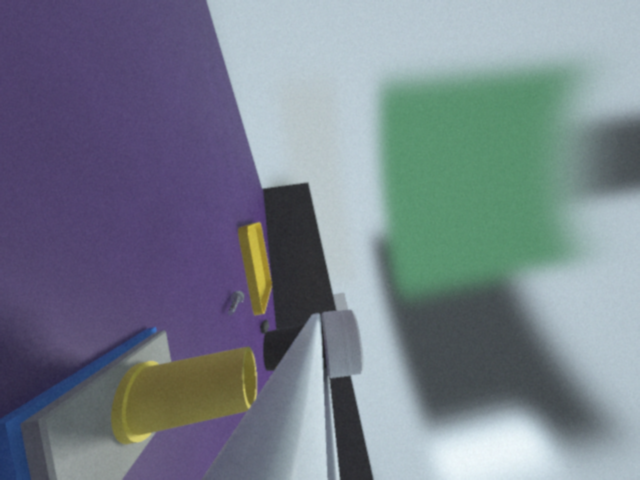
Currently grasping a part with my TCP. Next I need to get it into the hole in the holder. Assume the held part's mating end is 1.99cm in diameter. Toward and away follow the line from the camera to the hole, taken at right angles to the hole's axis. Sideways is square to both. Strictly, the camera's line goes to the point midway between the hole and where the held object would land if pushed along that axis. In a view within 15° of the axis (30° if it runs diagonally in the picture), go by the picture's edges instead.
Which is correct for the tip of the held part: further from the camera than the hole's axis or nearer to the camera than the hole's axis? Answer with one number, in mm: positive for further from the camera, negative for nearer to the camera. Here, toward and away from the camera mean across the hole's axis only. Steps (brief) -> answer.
Tip at [267, 350], hole at [250, 376]
Gap along the axis ≈ 7.3 mm
Pushed straight in, it lands at [251, 353]
Its miss has a component of 2.1 px further from the camera
Scale that way ≈ 0.55 px/mm
Offset = 2.1 / 0.55 = 3.8 mm
Answer: 3.8
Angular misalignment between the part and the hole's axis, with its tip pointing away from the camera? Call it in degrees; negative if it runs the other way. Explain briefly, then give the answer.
If it were straight, the part would be seen about 80° from end-on
It's seen about 78° from end-on
Its back end leans 80 - 78 = 2° nearer to the camera, so its tip points further from the camera
Answer: 2
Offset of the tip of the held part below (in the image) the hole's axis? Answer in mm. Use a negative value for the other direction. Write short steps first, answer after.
Tip at [267, 350], hole at [250, 376]
Gap along the axis ≈ 7.3 mm
Pushed straight in, it lands at [251, 353]
Its miss has a component of 22.5 px toward the top of the picture
Scale that way ≈ 2.5 px/mm
Offset = 22.5 / 2.5 = 9.0 mm
Answer: -9.0
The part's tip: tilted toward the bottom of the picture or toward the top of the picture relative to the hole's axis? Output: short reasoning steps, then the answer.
Tip at [267, 350]
30 mm back along its center line: [331, 342]
If it were straight, that would be at [330, 337]
The difference has a component of 5.4 px toward the bottom of the picture
At about 2.31 px/mm, that's 5.4 / 2.31 = 2.3 mm
Its back end leans asin(2.3 / 30) = 4° that way, so its tip points toward the top of the picture
Answer: up
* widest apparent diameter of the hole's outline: 55 px
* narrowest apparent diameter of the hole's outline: 12 px
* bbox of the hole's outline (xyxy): [243, 350, 255, 405]
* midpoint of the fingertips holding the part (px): [320, 344]
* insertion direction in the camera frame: [-0.98, 0.16, -0.10]
